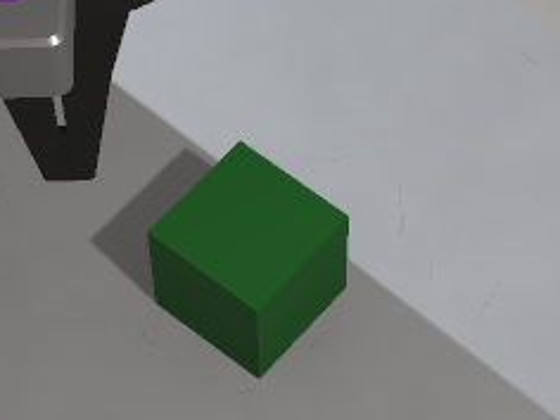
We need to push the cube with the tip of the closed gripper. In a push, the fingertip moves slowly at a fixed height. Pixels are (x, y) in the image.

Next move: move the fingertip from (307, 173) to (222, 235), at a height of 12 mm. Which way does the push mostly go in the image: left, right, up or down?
left

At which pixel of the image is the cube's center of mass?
(249, 260)

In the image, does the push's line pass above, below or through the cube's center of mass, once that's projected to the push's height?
Above it

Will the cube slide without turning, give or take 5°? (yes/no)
no
